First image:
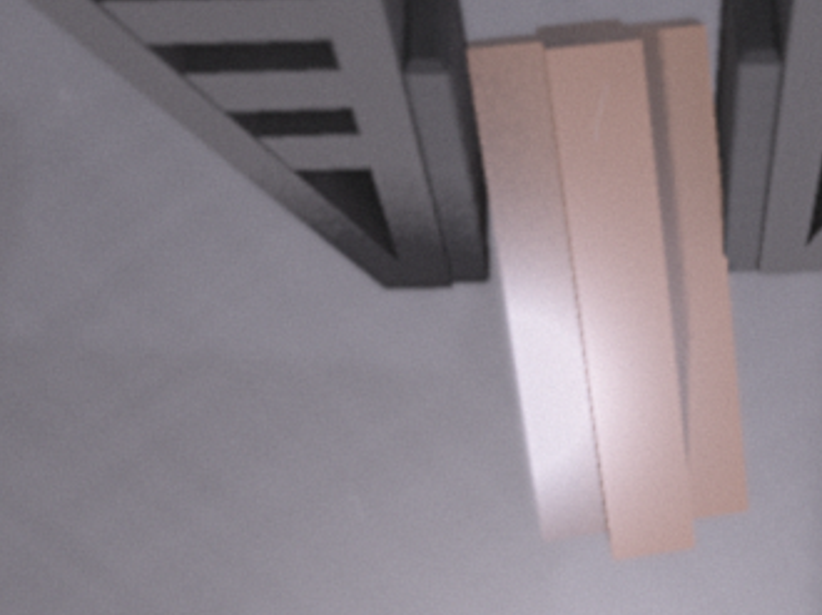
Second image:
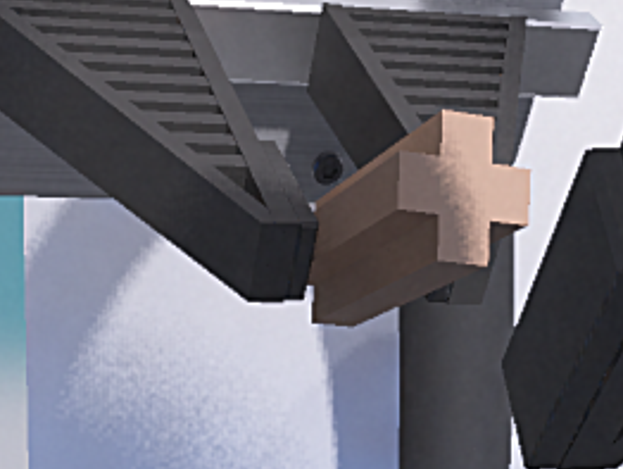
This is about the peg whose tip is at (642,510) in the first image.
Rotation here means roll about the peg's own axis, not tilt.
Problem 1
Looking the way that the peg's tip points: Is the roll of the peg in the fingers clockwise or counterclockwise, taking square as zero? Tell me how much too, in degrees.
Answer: Counterclockwise, 4°
